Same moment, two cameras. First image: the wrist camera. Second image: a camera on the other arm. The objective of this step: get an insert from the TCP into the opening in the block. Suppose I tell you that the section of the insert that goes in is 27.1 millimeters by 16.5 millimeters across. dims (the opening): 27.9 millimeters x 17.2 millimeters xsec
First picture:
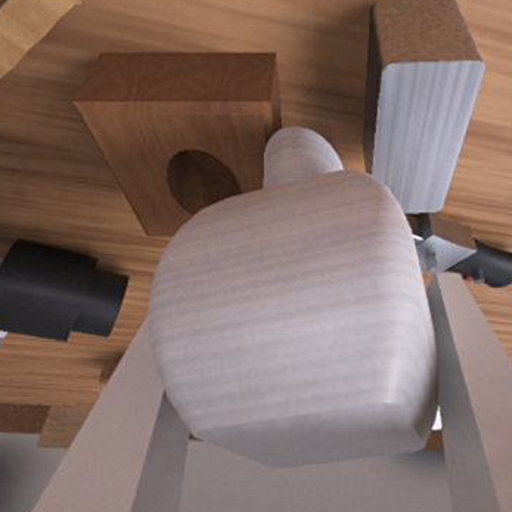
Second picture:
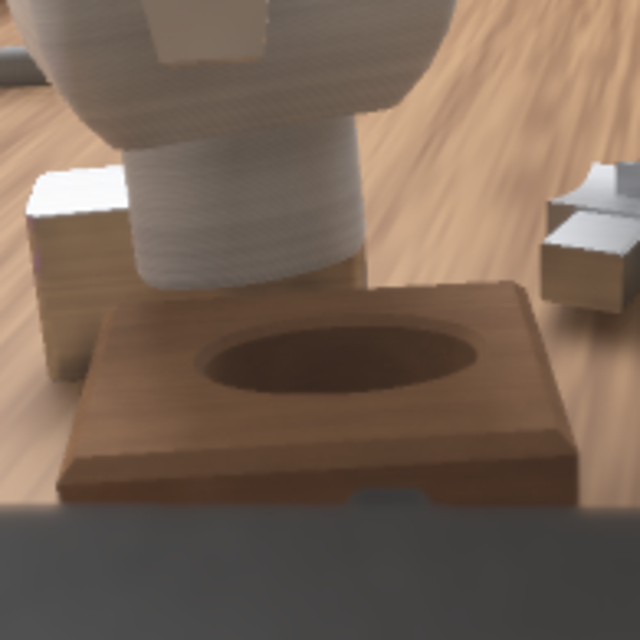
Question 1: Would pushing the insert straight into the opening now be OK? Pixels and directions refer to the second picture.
Not yet. Tilt the insert's tail end 4° towards the camera, pivoting on its tip. Roll it 17° clockwise, as seen from its tail end. Move the insert 8.5 mm right and 25.1 mm towards the camera. Then slide it straight in.
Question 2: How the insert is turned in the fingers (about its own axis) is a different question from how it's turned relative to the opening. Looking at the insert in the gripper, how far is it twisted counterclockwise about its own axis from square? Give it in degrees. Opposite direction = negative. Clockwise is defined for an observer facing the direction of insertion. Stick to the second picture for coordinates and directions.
+17
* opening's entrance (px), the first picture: (204, 192)
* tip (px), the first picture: (305, 168)
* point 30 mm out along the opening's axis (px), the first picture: (178, 311)
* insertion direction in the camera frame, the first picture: [0.00, -0.77, 0.64]
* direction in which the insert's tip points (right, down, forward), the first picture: [-0.06, -0.74, 0.67]
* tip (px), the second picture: (253, 261)
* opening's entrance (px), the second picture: (340, 352)
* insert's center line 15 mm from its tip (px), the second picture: (239, 135)
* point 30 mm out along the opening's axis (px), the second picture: (322, 61)
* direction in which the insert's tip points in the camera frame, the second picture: [0.09, 0.90, 0.43]
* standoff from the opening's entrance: 0.7 mm
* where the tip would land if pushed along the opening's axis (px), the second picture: (254, 267)
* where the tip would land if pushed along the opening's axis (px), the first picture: (305, 166)
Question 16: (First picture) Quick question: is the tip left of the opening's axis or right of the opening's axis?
right
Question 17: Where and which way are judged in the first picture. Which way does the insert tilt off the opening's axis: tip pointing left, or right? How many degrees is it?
3° left
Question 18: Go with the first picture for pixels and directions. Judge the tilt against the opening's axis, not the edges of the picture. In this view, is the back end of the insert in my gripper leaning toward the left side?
No
